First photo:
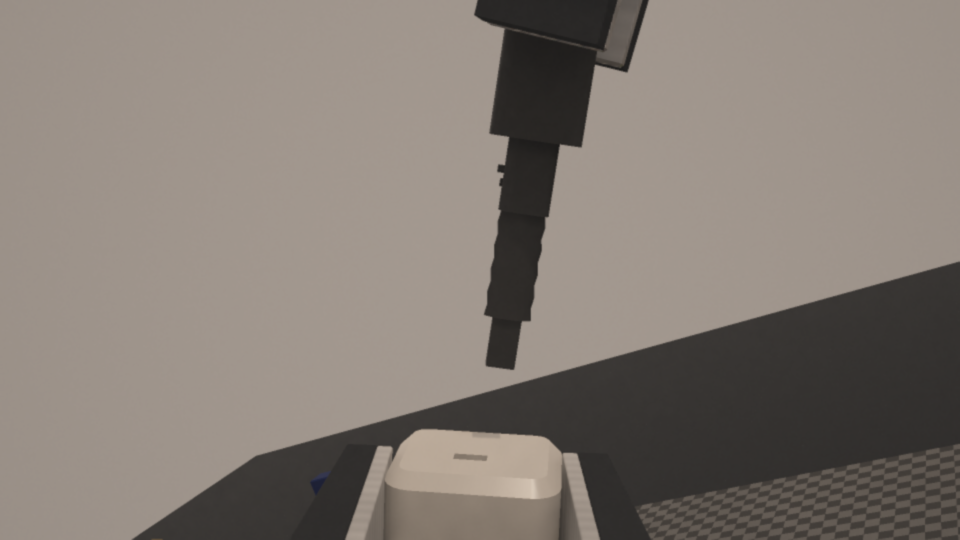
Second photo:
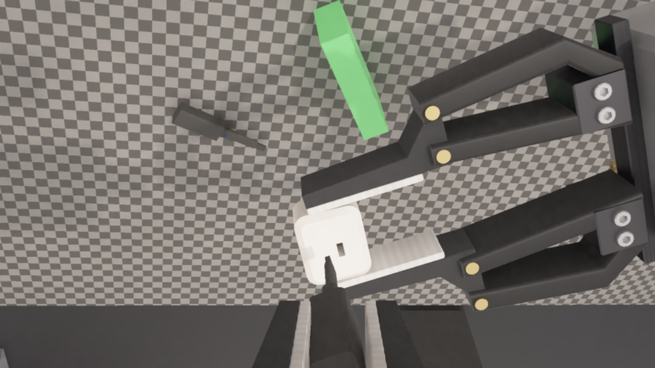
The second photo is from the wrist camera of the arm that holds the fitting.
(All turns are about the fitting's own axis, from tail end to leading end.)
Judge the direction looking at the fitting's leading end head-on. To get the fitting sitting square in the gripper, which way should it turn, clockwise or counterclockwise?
Counterclockwise

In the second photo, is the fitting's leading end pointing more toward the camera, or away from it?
Away
